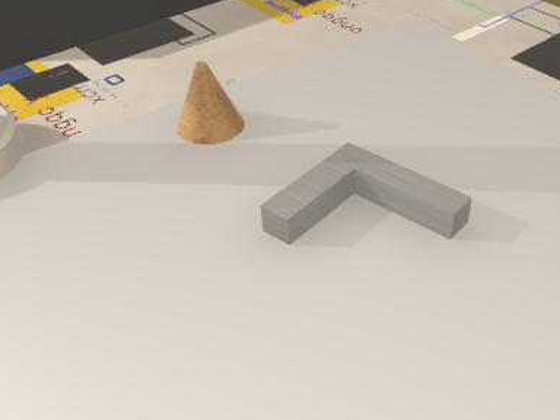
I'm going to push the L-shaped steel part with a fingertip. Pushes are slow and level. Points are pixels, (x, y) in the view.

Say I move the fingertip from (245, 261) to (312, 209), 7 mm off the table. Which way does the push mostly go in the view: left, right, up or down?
right

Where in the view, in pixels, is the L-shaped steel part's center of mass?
(362, 193)

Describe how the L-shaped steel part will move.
It slides, and turns clockwise by about 10° (seen from above).
